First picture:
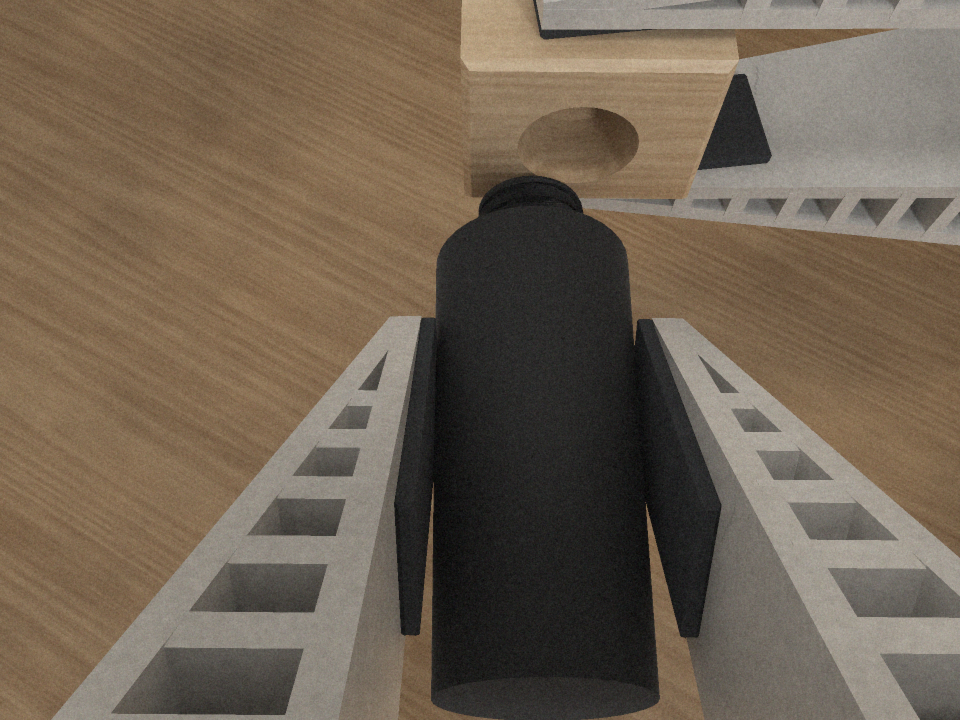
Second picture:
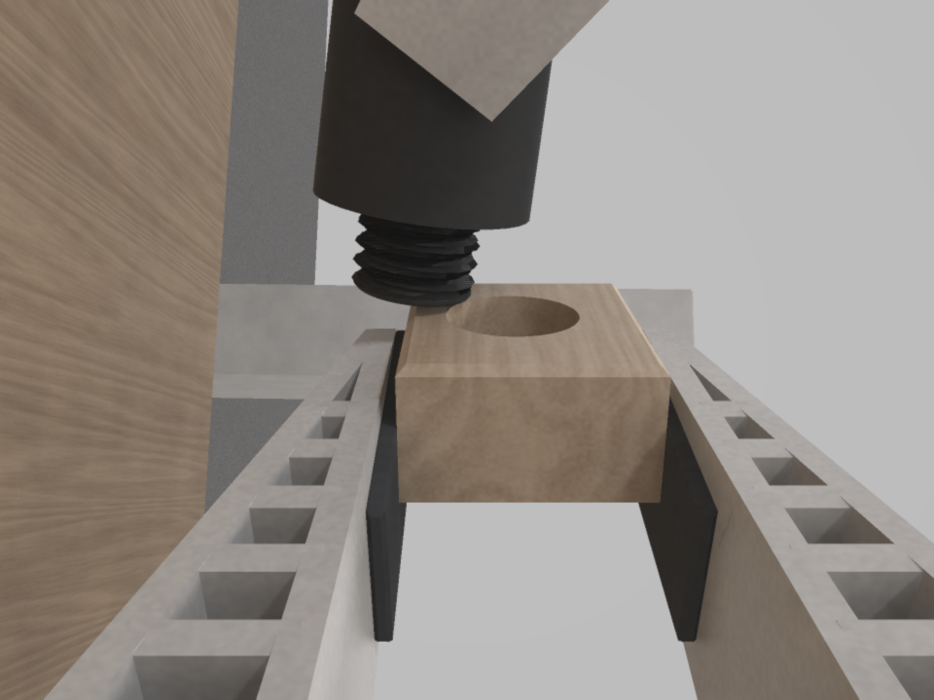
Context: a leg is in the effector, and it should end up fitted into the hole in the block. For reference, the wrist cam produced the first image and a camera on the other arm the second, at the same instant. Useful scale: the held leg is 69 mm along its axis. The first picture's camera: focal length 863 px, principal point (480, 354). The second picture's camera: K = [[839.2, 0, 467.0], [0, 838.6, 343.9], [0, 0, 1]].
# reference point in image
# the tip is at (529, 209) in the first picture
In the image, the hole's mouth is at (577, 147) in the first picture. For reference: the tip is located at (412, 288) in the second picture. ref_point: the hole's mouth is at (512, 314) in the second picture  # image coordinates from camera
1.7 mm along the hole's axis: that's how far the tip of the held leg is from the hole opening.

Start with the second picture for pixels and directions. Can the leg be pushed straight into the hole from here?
No. Tilt the leg's tail end 8° left, pivoting on its tip. Move the leg 12.7 mm right and 6.0 mm toward the camera. Then push it straight in.
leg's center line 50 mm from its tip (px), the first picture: (539, 529)
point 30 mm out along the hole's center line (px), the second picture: (517, 59)
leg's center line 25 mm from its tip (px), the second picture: (436, 89)
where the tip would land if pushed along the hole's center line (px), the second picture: (412, 301)
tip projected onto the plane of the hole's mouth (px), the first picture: (529, 200)
